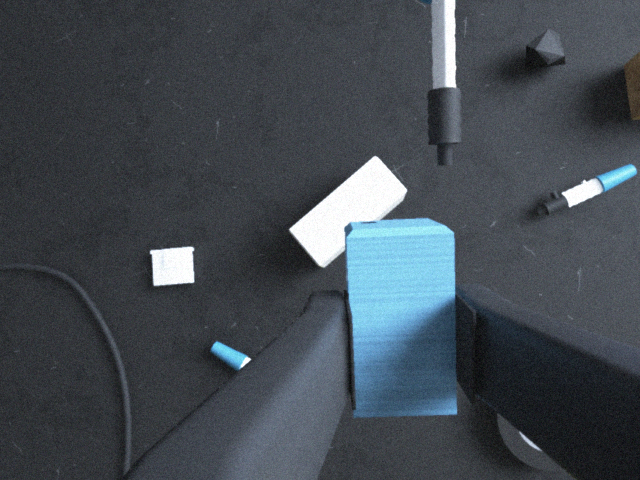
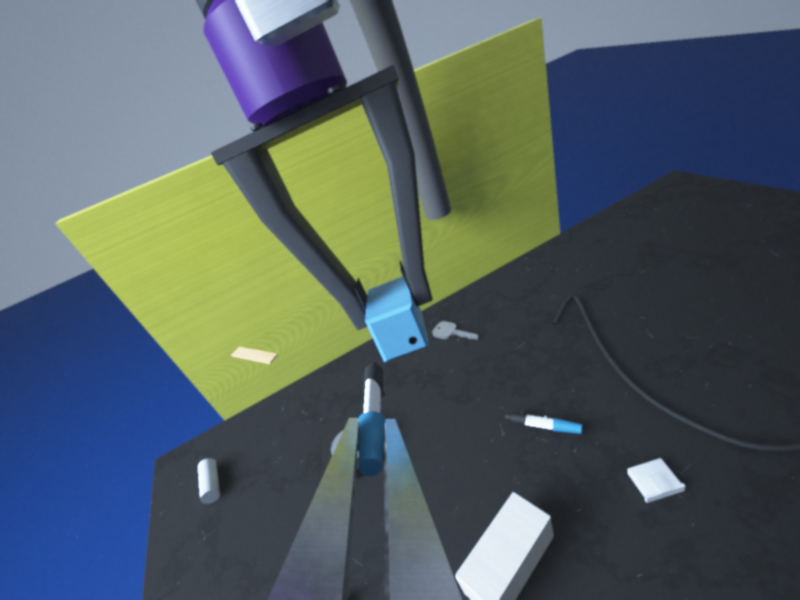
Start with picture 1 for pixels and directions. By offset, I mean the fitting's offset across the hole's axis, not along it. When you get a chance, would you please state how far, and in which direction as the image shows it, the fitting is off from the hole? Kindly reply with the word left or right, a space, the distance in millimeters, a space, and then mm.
right 18.7 mm
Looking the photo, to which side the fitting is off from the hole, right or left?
Right
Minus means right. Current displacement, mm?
-18.7 mm
